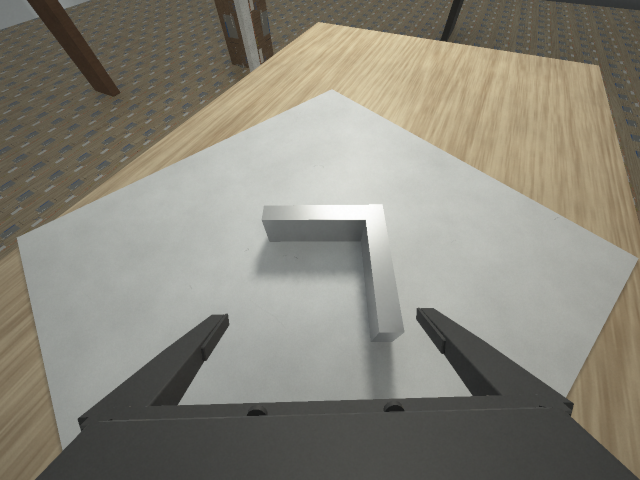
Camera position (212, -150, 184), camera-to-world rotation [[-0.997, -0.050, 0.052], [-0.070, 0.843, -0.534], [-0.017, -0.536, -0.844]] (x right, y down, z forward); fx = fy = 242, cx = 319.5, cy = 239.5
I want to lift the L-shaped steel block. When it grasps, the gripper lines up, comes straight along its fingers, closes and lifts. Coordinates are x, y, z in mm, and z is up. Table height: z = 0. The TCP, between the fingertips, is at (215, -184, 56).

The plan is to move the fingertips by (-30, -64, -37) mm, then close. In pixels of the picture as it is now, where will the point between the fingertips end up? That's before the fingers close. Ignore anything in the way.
(365, 249)

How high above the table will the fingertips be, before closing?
18 mm

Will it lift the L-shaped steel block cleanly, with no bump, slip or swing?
Yes
